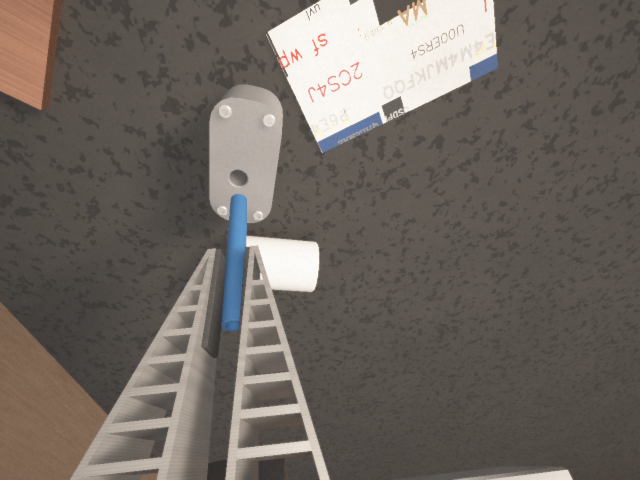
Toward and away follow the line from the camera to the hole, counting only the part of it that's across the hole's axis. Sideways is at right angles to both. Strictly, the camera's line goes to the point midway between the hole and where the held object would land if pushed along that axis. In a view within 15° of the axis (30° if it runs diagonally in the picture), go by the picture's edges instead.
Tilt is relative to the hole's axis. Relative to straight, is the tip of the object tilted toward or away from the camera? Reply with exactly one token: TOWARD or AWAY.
TOWARD
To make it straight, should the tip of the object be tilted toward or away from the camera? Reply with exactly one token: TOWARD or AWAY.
AWAY
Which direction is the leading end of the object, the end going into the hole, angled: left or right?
left
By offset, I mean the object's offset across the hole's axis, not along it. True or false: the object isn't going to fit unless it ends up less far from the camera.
True
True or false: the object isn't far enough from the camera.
False
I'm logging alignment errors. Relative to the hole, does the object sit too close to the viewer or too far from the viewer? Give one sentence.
It sits too far from the viewer.
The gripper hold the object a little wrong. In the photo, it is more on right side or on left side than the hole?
Right side
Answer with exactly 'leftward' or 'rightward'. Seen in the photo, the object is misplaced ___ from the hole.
rightward
